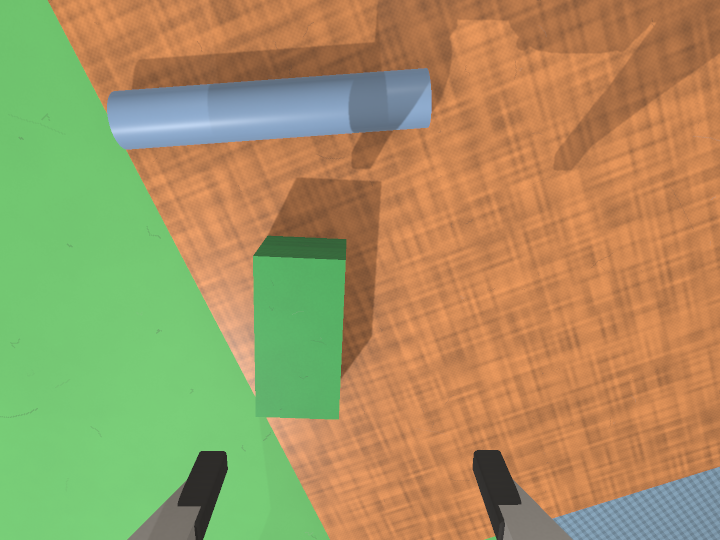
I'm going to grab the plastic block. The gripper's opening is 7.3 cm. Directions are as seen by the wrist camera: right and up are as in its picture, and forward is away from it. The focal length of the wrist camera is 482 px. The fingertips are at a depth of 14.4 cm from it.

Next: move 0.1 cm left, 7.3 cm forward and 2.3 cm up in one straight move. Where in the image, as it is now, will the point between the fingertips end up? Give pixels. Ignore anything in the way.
(351, 344)

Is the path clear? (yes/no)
no

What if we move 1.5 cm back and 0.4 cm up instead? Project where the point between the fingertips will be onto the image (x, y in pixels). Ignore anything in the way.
(349, 467)

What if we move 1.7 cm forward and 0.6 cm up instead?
(351, 422)

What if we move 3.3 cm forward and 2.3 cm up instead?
(352, 361)

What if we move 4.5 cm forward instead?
(352, 414)

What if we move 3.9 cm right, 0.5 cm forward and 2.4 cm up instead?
(478, 375)

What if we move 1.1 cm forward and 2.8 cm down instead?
(351, 535)

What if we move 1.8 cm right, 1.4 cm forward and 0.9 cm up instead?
(408, 415)

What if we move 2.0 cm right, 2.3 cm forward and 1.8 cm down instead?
(408, 485)
